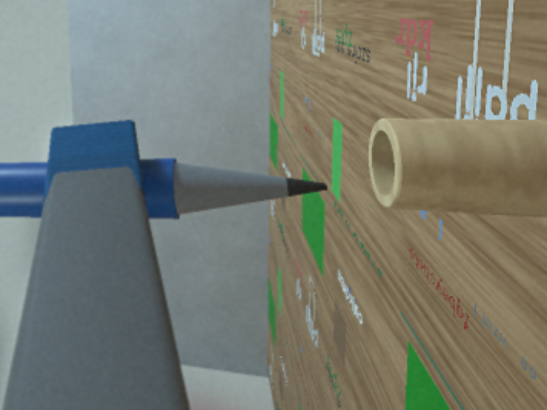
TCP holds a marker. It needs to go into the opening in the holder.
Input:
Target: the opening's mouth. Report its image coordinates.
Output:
(382, 162)

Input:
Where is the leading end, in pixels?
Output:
(326, 186)

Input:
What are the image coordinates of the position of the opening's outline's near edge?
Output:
(394, 162)

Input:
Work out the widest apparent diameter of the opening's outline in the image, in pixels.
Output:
66 px

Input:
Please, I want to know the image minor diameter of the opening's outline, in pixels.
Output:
23 px

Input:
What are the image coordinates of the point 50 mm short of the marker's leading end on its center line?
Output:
(105, 188)

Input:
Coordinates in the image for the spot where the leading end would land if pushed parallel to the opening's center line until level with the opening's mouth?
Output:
(395, 189)

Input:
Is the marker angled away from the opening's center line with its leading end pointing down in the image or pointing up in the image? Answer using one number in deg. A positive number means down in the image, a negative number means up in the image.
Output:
-4

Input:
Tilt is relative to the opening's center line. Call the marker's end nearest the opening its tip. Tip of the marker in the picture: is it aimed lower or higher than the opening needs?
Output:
higher

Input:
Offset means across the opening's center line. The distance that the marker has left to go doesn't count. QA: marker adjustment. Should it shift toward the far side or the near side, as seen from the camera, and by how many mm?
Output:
Far side, 7 mm

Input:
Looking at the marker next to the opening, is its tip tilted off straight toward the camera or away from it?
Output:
Its tip is tilted off toward the camera.

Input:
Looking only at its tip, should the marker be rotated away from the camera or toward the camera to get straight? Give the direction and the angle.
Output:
Away from the camera, 3°
